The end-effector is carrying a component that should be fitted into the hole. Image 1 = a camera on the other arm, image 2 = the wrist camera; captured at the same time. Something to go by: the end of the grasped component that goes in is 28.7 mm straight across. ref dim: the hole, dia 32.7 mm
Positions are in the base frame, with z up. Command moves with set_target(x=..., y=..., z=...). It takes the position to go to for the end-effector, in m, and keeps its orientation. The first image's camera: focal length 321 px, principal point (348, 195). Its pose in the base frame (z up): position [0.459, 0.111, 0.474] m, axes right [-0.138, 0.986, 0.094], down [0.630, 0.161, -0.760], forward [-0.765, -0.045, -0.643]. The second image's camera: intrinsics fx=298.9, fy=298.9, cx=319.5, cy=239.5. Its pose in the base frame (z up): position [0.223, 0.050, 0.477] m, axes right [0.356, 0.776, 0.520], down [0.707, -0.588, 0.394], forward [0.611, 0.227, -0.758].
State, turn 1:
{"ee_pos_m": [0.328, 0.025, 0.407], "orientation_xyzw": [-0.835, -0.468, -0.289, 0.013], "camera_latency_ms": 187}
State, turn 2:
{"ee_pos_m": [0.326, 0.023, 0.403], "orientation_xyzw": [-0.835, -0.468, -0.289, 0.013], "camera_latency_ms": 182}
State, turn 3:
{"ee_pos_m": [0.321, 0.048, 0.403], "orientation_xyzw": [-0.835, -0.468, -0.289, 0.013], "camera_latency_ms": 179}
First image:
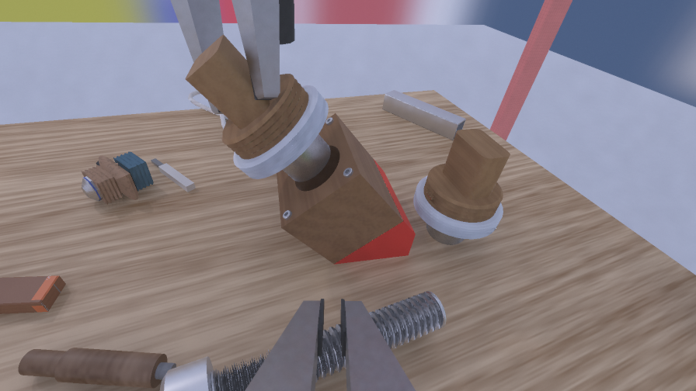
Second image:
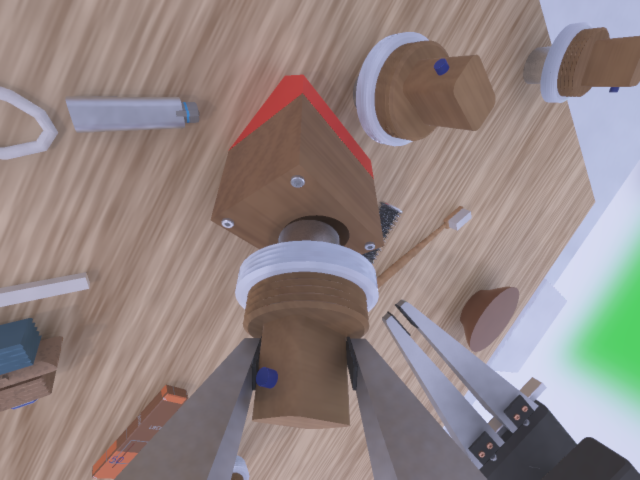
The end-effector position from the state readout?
[0.321, 0.048, 0.403]

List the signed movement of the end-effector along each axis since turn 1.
[-0.007, 0.023, -0.004]

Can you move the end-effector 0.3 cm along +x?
set_target(x=0.324, y=0.048, z=0.403)

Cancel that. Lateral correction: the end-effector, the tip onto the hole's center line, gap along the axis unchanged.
set_target(x=0.324, y=0.050, z=0.404)
